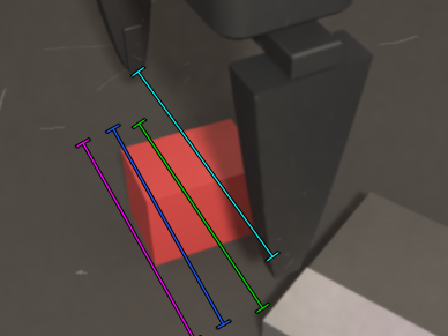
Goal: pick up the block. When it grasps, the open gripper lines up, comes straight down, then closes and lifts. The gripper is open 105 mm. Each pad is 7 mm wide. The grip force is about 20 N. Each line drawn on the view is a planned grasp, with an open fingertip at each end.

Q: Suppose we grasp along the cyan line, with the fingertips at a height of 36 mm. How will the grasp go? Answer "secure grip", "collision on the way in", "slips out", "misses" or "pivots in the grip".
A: misses
